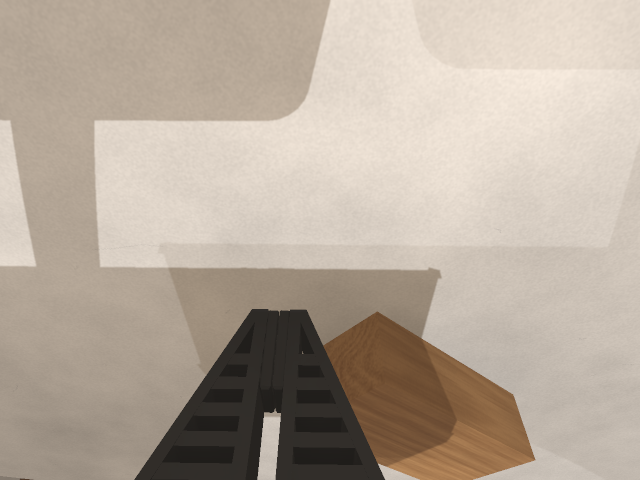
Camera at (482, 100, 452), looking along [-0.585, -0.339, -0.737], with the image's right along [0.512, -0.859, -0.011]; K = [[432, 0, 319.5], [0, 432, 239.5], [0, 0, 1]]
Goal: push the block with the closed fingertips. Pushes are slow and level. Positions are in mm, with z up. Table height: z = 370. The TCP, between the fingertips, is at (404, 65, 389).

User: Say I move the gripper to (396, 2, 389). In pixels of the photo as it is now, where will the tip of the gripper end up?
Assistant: (453, 404)

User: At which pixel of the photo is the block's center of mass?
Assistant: (414, 410)

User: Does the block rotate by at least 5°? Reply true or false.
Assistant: true

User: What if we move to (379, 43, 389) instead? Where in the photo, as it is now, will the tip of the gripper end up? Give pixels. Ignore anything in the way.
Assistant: (309, 392)

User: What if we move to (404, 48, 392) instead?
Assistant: (339, 352)

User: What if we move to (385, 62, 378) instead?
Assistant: (262, 328)

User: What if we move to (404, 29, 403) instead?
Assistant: (407, 416)
